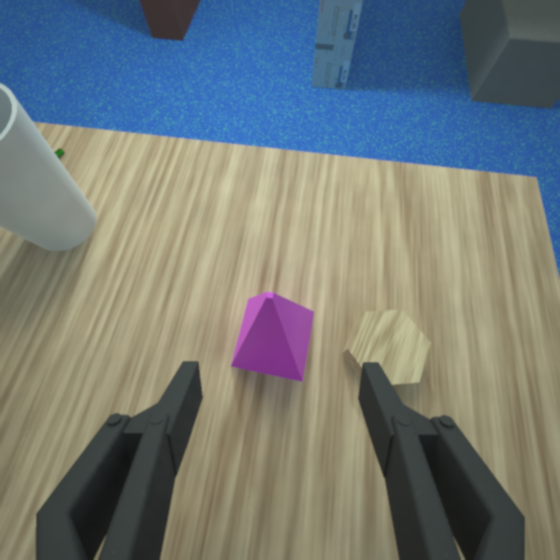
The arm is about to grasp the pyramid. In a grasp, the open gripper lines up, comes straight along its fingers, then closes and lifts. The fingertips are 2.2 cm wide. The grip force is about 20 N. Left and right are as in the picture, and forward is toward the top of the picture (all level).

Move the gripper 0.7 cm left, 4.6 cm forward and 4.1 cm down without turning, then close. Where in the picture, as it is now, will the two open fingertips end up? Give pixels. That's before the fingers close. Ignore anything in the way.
[212, 311] and [327, 312]

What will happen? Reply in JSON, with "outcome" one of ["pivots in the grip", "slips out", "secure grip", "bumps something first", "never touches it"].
{"outcome": "secure grip"}

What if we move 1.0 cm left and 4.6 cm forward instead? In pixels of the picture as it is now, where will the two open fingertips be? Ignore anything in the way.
[191, 290] and [333, 291]

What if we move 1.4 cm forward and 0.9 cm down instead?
[207, 354] and [353, 355]

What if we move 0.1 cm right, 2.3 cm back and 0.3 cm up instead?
[196, 434] and [369, 435]

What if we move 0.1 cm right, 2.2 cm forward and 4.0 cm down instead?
[221, 348] and [343, 349]
